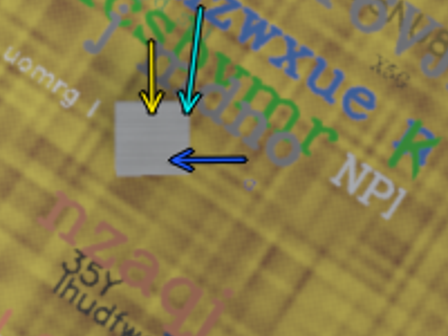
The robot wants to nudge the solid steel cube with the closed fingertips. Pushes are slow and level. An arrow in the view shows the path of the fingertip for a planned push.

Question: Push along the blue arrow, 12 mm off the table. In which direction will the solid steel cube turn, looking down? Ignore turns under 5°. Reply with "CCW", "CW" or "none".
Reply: CW
